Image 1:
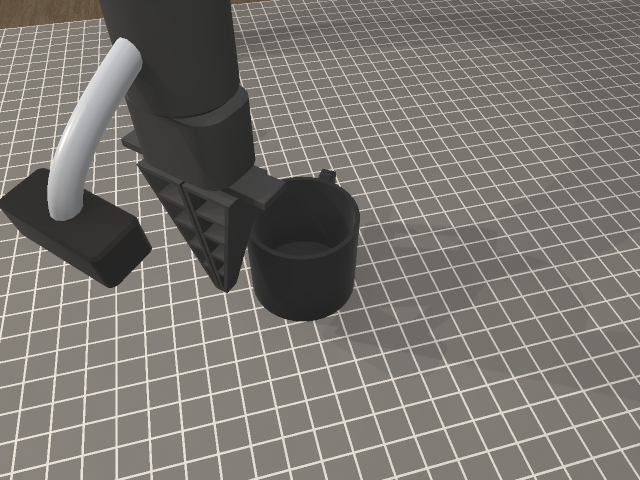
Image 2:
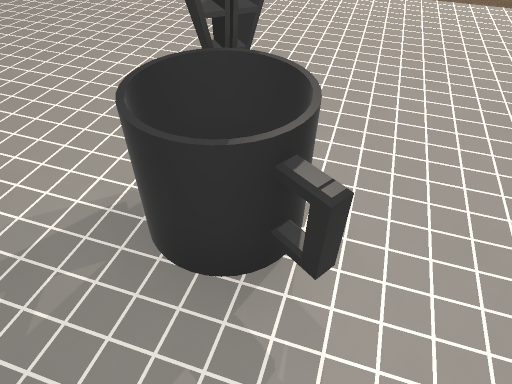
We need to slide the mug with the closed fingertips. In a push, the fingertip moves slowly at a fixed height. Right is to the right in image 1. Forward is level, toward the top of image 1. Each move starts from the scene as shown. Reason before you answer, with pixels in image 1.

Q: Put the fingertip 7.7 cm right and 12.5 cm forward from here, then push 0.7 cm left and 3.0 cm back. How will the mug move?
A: Center of mass: (305, 249)
Path: (329, 173) to (321, 197)
The line of the push goes through the center of mass.
That leaves almost no lever to turn it.
Answer: It slides along with almost no turn.

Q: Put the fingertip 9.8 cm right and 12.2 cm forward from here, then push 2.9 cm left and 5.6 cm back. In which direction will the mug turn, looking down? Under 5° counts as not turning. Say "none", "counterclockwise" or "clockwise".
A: Center of mass: (305, 249)
Path: (353, 175) to (320, 220)
Looking along the push, its line passes 0.1 cm left of the center of mass.
That leaves almost no lever to turn it.
Answer: none
